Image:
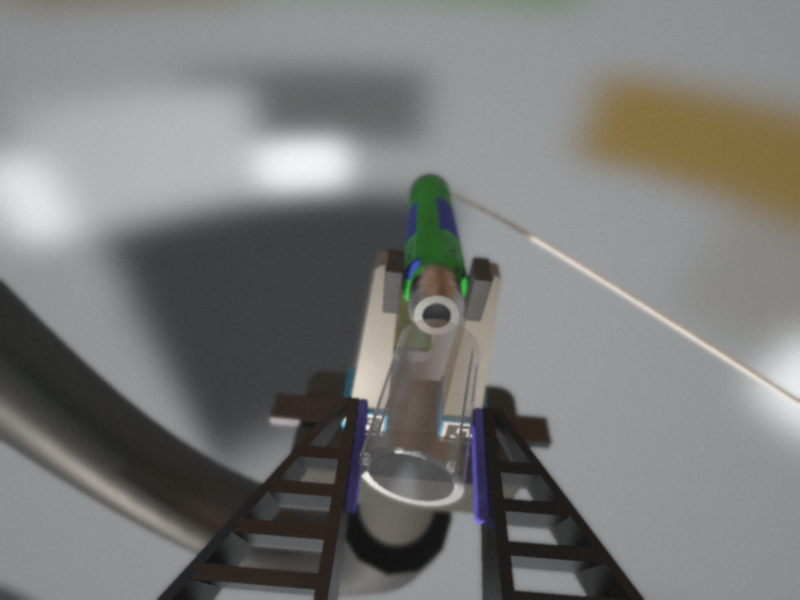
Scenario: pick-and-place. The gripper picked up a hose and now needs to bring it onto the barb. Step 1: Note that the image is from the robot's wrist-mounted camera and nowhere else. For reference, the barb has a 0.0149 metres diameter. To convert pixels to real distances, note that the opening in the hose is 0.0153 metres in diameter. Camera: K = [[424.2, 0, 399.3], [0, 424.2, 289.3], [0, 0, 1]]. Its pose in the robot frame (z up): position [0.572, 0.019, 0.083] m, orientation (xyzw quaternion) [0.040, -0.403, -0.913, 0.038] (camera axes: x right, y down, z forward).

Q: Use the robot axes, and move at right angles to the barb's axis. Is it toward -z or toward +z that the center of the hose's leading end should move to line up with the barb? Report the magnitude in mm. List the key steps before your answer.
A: Move to the right ≈ -0.1 mm, along [-0.98, -0.12, -0.14]
Move further from the camera ≈ 0.0 mm, along [-0.10, -0.26, 0.96]
z: -0.1 × -0.14 + 0.0 × 0.96 = 0.0 mm
Answer: 0.0 mm

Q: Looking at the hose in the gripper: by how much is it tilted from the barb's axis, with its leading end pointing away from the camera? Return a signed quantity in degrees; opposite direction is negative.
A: -10

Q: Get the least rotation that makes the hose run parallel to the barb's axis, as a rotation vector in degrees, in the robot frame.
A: [11, 4, -10]

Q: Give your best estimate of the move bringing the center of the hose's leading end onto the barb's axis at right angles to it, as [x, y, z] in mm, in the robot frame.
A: [0.1, 0.0, 0.1]

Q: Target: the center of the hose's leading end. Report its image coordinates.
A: (439, 348)

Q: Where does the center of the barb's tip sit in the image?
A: (436, 315)

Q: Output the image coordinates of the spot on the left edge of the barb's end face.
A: (413, 317)

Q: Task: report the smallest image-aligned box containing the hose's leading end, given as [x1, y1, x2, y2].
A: [399, 318, 480, 376]

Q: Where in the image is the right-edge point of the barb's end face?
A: (459, 314)

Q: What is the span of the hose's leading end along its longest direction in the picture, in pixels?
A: 83

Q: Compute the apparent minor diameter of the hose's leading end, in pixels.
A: 56

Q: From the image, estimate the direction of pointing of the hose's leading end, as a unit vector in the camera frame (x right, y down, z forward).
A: [0.23, -0.62, 0.75]

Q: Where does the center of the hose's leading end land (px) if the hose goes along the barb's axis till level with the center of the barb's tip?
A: (437, 315)
